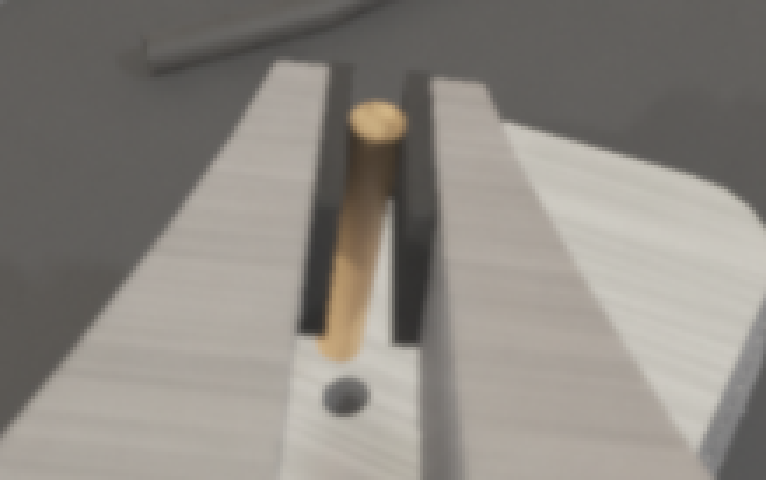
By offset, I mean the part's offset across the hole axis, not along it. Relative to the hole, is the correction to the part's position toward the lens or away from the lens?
Toward the lens

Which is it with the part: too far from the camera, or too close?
Too far from the camera, 0.8 mm.

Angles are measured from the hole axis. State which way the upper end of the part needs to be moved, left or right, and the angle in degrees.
Left, 11.6 degrees

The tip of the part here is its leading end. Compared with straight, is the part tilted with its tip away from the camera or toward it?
It's tilted with its tip away from the camera.

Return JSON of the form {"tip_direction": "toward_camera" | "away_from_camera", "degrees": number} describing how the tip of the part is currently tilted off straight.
{"tip_direction": "away_from_camera", "degrees": 5.6}
